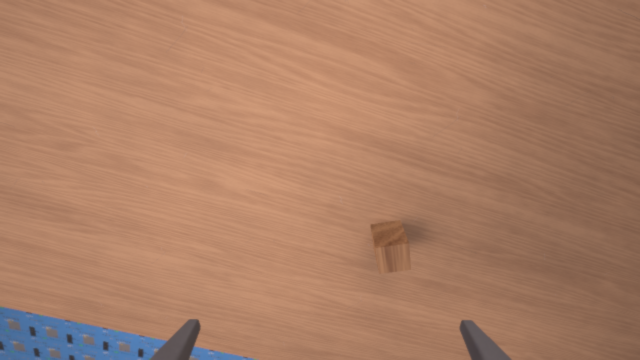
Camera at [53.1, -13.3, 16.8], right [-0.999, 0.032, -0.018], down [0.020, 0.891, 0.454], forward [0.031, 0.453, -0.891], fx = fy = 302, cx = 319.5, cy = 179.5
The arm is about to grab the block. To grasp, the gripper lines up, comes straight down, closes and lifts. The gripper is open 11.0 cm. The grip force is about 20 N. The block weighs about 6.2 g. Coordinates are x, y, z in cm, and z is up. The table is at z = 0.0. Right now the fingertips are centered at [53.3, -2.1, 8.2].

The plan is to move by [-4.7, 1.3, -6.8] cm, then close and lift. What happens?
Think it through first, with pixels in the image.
Open fingertips: [315, 244] and [489, 243]
Their height above the table: 1.5 cm
Way in: clear.
The fingers overlap it by 1.0 cm from their tips.
Width at the pads: 2.0 cm
Once gripped, the pads press on it head-on.
Weight: about 6.2 g
Center of mass: [389, 246], 0.4 cm horizontally from the middle of where it's gripped
The pads can hold that.
Answer: It's held firmly, and lifts cleanly.

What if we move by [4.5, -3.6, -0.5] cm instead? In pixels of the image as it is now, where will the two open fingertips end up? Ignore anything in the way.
[71, 251] and [353, 250]

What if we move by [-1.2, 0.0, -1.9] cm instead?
[239, 289] and [471, 289]
